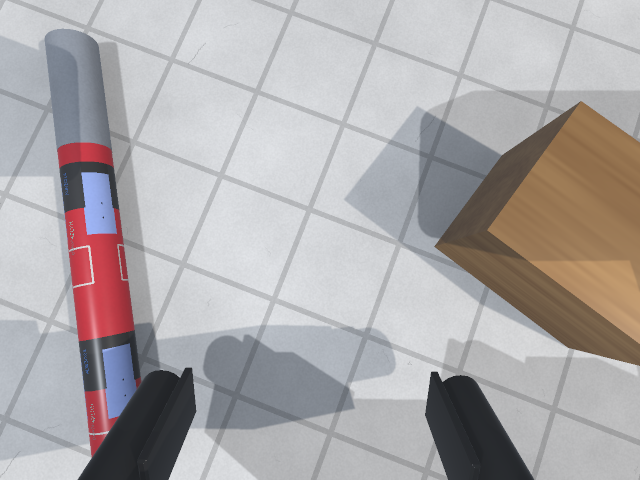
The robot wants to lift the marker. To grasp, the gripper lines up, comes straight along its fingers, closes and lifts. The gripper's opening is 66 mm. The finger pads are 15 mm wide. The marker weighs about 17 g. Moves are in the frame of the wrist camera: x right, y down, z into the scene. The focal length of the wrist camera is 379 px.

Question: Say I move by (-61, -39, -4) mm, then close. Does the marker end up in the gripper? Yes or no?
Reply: No
